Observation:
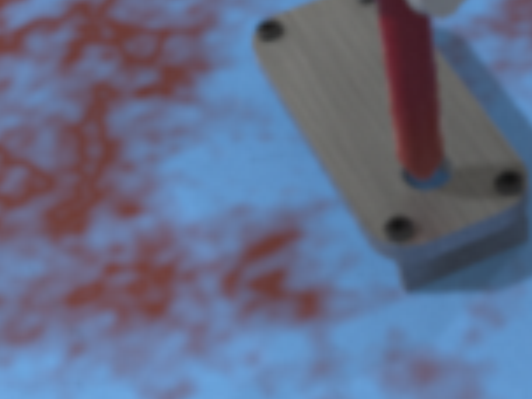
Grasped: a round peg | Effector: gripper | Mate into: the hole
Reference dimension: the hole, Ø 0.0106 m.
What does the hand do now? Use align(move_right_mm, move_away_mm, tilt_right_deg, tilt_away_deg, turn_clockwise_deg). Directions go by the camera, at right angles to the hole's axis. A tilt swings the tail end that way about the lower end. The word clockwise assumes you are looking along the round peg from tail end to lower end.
align(0.8, 3.7, -1, -1, 0)
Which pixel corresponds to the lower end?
(423, 174)
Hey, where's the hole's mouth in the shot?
(427, 171)
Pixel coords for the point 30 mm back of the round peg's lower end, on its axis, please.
(408, 50)
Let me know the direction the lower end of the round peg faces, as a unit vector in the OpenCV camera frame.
[0.07, 0.57, 0.82]
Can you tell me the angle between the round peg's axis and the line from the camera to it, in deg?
47°
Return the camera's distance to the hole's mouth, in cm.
25.9 cm
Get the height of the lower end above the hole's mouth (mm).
2.7 mm
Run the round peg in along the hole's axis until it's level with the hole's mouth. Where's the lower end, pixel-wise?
(424, 184)
